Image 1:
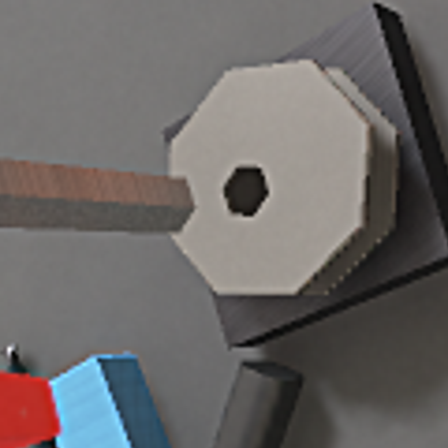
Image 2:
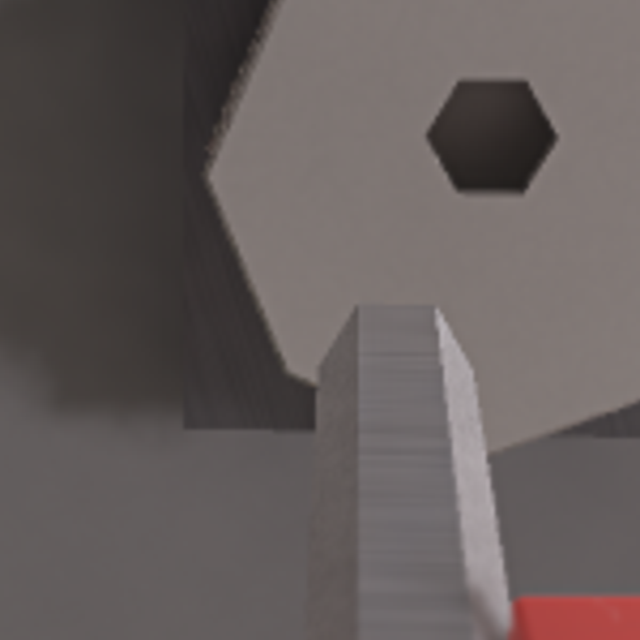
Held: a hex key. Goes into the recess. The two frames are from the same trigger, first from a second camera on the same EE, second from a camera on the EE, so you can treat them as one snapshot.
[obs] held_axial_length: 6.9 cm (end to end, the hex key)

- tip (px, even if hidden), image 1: (171, 205)
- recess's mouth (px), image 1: (245, 191)
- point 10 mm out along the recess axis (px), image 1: (214, 187)
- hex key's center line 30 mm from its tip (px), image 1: (35, 195)
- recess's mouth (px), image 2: (491, 137)
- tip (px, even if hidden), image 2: (395, 366)
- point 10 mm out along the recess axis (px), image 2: (502, 165)
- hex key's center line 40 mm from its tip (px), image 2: (408, 624)
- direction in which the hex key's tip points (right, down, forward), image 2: [0.09, -0.19, 0.98]
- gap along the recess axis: 35.8 mm
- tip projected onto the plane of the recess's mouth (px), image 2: (377, 230)
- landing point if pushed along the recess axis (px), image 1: (292, 217)
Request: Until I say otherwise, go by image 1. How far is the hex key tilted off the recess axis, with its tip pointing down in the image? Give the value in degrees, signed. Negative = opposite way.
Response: -1
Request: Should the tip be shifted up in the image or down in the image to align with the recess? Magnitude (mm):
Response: up, 3.3 mm
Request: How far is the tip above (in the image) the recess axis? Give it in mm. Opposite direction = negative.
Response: -3.3
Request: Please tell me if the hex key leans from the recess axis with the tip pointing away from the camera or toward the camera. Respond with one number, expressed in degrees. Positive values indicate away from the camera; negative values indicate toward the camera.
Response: 1
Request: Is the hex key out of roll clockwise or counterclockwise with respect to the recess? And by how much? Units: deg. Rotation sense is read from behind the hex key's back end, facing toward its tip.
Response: 0°
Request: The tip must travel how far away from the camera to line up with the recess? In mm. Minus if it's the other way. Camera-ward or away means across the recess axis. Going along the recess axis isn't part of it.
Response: 9.5
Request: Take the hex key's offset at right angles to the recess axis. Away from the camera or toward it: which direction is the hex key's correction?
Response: Away from the camera.
